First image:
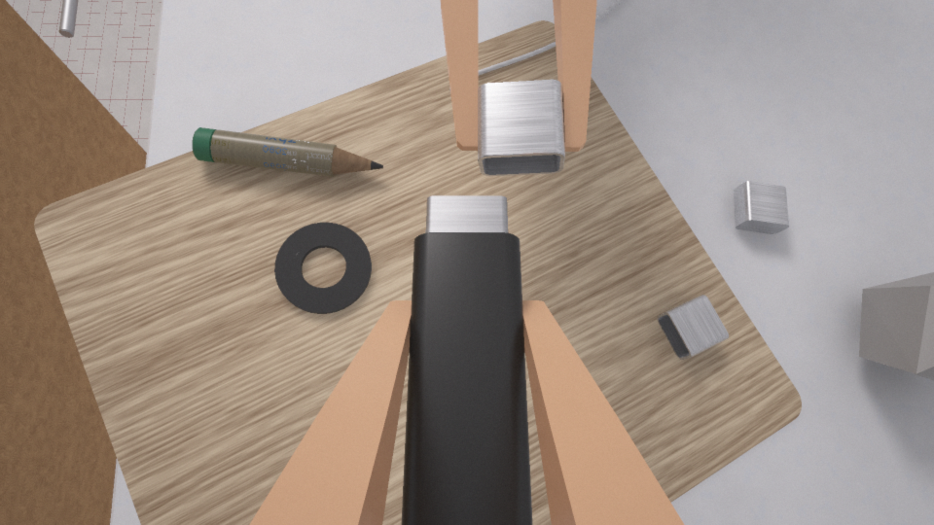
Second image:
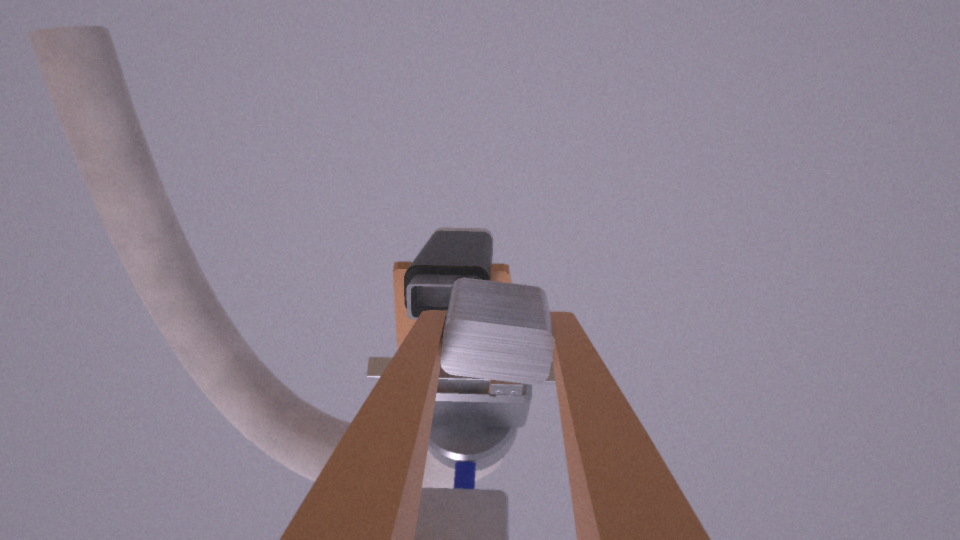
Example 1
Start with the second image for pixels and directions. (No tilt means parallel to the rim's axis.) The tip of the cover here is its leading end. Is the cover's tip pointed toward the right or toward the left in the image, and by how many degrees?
Toward the left, 2°

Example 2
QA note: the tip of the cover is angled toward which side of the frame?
Left

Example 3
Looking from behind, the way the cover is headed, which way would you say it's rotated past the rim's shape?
Clockwise.

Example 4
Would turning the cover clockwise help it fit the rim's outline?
No.

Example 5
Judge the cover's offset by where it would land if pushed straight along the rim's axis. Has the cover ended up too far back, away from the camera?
No

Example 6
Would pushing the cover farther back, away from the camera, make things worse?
No

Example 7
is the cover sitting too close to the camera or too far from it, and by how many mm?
too close to the camera, 7 mm

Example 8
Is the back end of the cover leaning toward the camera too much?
No

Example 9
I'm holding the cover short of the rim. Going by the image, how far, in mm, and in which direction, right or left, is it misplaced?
17 mm, right

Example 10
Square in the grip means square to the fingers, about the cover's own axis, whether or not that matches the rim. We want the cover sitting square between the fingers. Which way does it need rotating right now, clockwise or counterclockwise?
It needs rotating counterclockwise, by 7°.

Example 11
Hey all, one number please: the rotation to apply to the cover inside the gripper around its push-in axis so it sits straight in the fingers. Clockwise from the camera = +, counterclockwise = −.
-7°
